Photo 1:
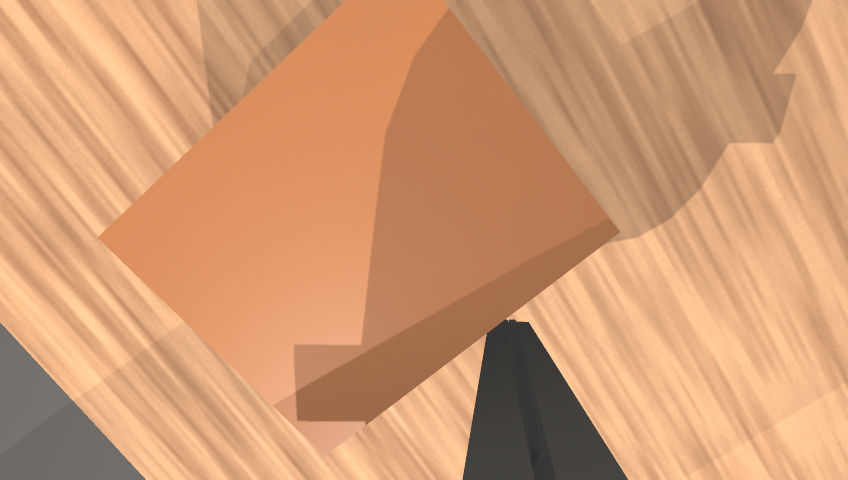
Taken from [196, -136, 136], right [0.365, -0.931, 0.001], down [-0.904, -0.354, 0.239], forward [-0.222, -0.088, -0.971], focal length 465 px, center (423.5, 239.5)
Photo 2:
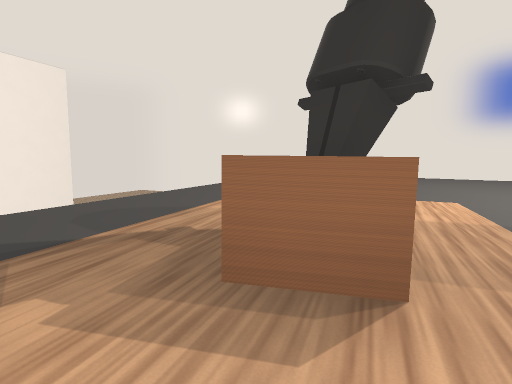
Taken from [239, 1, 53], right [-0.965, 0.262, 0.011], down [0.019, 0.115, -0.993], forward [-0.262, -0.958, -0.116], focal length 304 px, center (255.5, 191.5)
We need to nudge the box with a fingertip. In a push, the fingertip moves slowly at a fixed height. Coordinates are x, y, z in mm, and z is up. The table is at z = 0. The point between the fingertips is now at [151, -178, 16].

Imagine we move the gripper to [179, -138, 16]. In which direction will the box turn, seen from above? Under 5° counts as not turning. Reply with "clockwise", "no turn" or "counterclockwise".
counterclockwise
